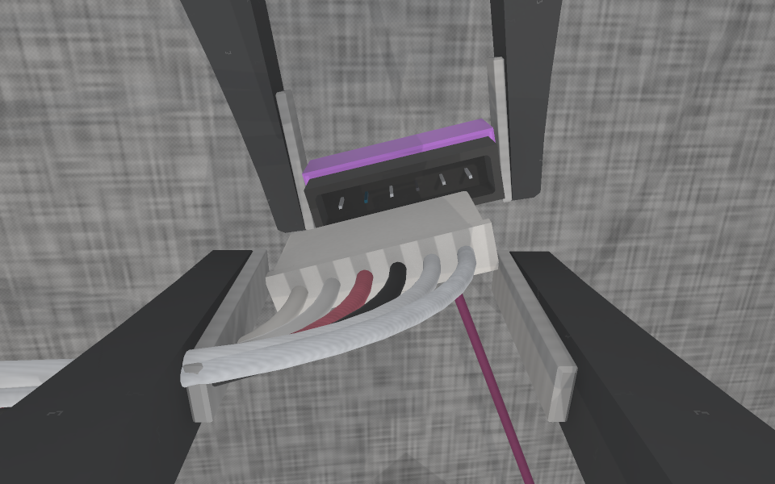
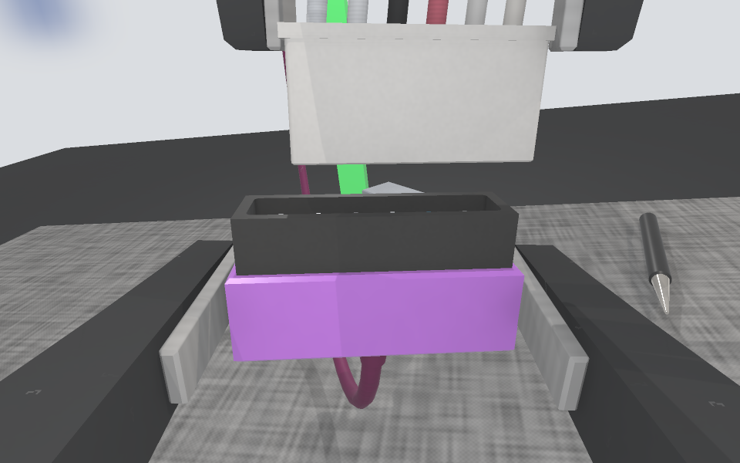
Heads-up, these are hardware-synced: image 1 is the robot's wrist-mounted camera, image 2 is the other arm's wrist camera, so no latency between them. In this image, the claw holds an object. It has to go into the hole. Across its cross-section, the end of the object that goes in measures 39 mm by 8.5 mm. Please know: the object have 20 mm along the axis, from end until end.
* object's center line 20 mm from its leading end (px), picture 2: (416,26)
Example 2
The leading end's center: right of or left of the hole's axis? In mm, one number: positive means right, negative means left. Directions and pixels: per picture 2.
5.8
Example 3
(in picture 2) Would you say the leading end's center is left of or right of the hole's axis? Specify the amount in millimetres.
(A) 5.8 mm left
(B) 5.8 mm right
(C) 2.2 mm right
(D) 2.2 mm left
B
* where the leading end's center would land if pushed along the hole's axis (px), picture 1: (381,219)
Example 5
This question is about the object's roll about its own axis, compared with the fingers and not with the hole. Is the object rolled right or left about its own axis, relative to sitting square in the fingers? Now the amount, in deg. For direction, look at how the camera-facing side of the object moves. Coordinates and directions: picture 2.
right, 15°
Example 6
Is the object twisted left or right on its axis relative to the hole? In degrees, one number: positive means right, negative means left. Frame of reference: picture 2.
1
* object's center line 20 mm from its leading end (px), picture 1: (381,273)
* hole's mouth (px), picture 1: (405,194)
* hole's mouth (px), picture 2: (374,204)
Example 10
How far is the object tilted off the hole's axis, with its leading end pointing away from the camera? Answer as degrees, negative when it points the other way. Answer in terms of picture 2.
0
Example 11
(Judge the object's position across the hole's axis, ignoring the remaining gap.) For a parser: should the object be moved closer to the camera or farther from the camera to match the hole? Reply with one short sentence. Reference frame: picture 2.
It should be moved closer to the camera.
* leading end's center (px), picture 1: (381,230)
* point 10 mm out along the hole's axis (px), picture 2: (375,141)
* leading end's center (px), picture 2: (411,158)
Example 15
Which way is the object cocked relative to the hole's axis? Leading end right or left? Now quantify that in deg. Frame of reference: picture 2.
0°
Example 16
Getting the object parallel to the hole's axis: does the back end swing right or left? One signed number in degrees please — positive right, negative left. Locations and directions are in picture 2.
0
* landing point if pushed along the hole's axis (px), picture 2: (409,195)
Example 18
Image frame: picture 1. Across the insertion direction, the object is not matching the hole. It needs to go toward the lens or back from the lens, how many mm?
Toward the lens, 5.7 mm.
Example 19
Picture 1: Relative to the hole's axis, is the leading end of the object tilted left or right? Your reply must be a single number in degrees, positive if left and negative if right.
0
